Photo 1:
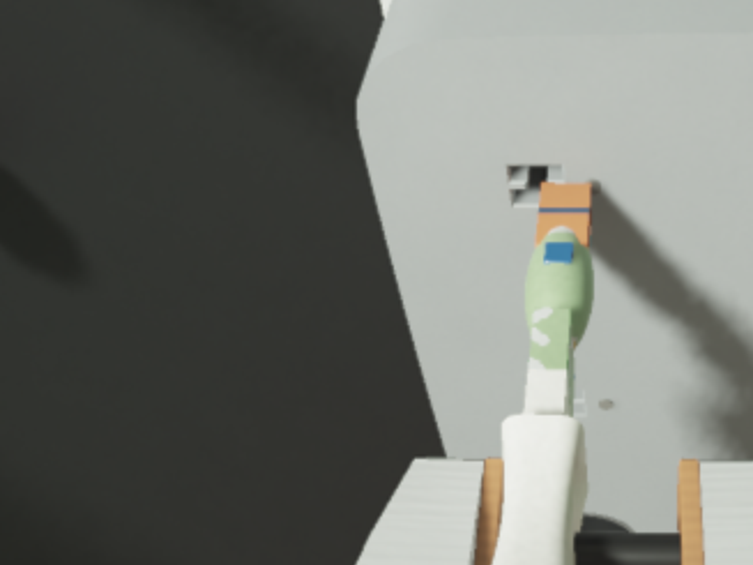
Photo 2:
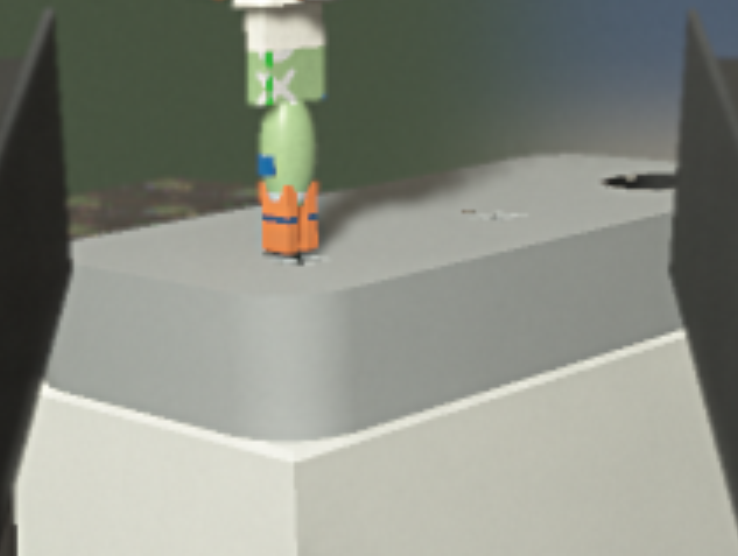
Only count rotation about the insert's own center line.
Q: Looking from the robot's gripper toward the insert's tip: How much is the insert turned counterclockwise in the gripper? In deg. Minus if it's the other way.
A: 0.0
